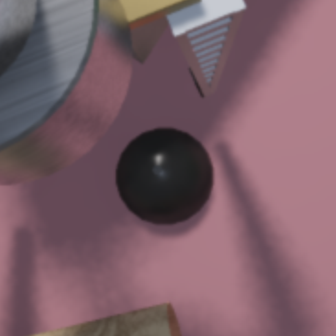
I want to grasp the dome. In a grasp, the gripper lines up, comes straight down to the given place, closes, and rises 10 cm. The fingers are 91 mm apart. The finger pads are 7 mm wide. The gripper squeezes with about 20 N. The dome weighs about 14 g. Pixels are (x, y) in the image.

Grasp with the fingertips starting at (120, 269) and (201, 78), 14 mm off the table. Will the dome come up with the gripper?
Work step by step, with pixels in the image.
Way in: clear.
The fingers overlap it by 8 mm from their tips.
They meet a corner or a slope.
That's too steep for friction to hold.
Answer: No
